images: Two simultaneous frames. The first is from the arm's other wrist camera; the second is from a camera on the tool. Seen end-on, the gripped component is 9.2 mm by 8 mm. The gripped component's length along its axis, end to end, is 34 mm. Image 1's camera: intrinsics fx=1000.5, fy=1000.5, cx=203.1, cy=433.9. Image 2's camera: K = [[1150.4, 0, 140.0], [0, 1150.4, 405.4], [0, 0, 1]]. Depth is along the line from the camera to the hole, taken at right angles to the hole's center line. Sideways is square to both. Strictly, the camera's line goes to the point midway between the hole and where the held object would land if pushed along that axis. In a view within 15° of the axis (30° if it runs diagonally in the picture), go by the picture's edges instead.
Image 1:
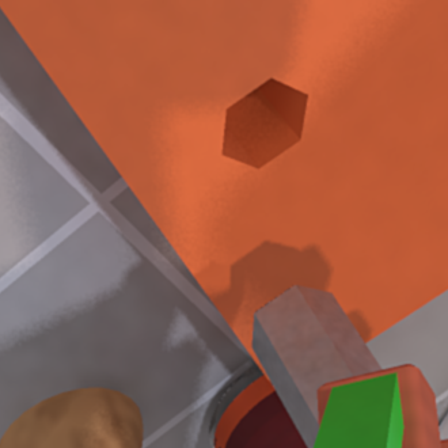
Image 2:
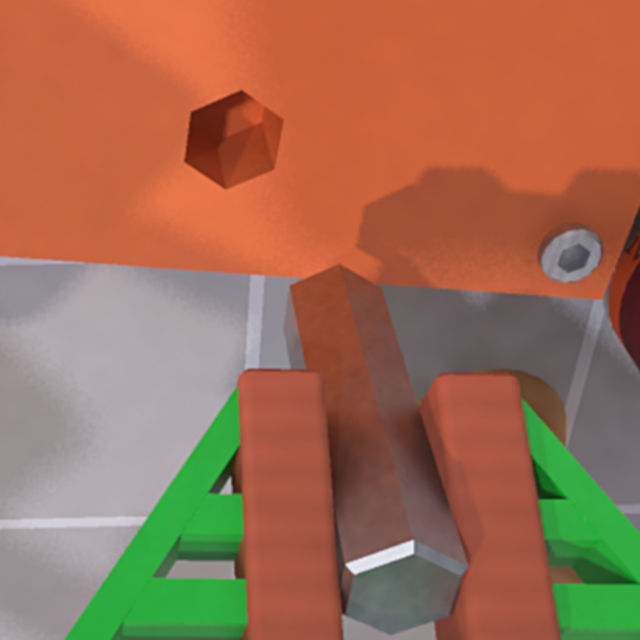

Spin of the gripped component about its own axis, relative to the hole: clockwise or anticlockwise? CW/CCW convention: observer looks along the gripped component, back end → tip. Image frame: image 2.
Anticlockwise
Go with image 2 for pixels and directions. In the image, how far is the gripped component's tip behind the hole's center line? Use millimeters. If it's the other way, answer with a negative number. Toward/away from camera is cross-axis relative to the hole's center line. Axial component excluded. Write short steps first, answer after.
Image 2: tip at [330, 304], hole at [233, 141]
Image 1: tip at [289, 316], hole at [264, 125]
Let g be the gap along the axis, d the offset away from image 2's camera, and s the offset to the right in image 2
s ≈ 4.7 mm
In image 2 it looks 15.7 mm out along the axis: 0.42 g + 0.91 d - 0.05 s = 15.7
In image 1 it looks 15.1 mm out along the axis: 0.68 g + 0.18 d + 0.71 s = 15.1
Solving: g = 14.4 mm, d = 10.9 mm
Final answer: 10.9
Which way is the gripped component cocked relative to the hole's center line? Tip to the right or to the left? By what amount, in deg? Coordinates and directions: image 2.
1 degree right
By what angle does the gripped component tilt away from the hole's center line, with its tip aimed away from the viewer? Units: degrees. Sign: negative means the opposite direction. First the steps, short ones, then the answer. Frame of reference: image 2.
If it were straight, the gripped component would be seen about 34° from end-on
It's seen about 36° from end-on
Its back end leans 36 - 34 = 2° away from the viewer, so its tip points toward the viewer
Final answer: -2
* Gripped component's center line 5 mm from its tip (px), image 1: [310, 352]
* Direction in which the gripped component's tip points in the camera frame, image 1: [-0.36, -0.73, 0.58]
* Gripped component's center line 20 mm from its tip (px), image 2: [368, 457]
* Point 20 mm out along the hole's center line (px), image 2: [256, 247]
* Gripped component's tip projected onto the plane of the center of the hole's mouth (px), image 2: [307, 225]
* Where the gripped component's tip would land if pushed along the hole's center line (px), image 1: [227, 226]
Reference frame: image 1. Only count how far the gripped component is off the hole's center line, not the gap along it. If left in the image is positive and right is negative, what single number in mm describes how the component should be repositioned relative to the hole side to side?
-8.8 mm
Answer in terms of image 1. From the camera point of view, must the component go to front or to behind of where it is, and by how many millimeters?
To front, 7.8 mm
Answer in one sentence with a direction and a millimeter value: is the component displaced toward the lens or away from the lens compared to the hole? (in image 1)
It is displaced 7.8 mm away from the lens.
